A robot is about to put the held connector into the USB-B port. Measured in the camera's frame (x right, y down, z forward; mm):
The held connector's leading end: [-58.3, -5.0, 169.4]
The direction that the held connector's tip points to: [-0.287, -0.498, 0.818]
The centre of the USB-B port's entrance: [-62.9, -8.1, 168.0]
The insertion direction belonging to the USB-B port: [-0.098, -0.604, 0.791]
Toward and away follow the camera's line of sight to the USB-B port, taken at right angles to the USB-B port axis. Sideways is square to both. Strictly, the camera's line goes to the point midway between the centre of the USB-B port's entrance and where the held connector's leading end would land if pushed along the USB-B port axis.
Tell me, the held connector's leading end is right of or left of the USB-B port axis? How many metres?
Right, 0.0055 m
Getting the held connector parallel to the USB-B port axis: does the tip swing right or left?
Right
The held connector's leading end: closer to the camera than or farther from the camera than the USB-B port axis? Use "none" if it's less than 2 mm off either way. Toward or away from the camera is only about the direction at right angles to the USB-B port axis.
none
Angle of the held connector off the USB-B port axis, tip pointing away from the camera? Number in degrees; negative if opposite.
10
